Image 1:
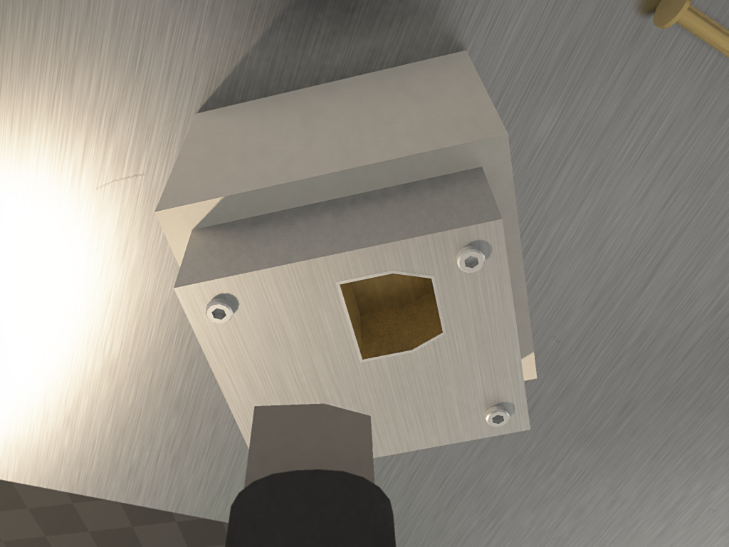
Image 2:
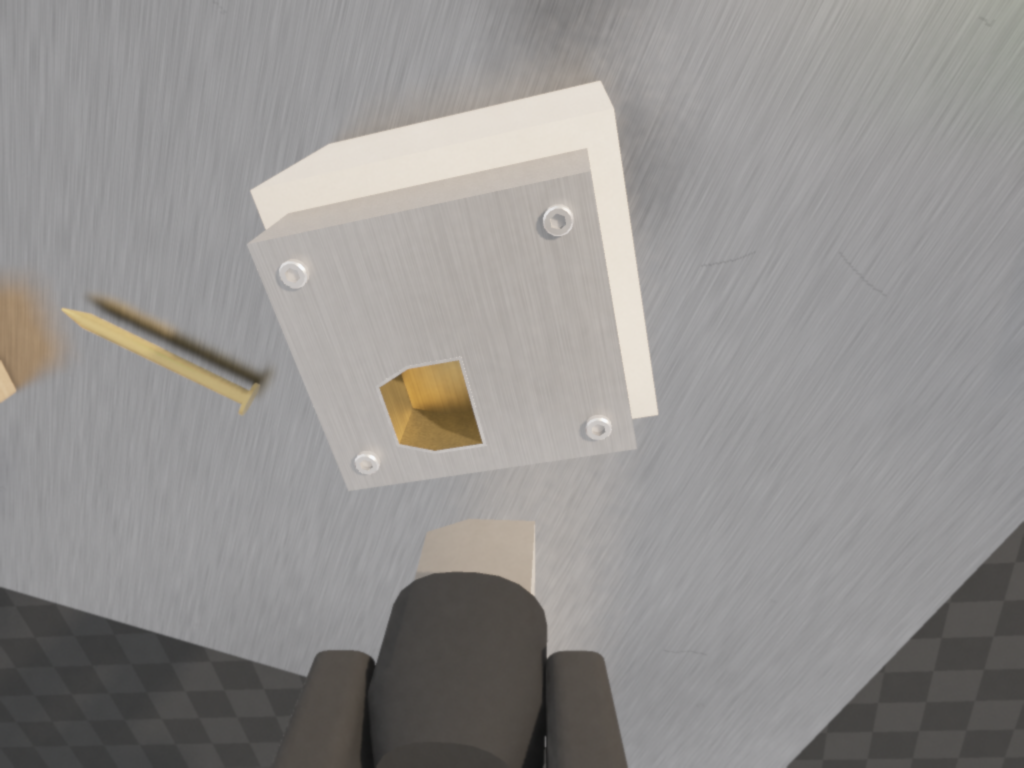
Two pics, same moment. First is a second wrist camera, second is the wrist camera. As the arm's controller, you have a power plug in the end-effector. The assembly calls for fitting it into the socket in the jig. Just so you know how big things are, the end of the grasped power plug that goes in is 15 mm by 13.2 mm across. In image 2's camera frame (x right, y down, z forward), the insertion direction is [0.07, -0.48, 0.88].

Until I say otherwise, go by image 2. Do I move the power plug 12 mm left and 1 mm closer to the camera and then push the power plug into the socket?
Not yet. Roll the power plug 11.9° counterclockwise, as seen from its tail end. Then make that move, and push it straight in.
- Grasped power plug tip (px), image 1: [316, 447]
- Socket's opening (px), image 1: [394, 314]
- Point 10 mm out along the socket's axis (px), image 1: [398, 356]
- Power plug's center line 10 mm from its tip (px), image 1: [314, 518]
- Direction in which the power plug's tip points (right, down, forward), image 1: [-0.04, -0.57, 0.82]
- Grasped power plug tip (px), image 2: [482, 564]
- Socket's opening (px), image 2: [430, 409]
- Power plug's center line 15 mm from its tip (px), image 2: [467, 665]
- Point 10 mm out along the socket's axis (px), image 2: [418, 444]
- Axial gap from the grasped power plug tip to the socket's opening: 31 mm
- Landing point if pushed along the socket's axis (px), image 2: [501, 432]
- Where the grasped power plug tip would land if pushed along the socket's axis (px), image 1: [319, 296]
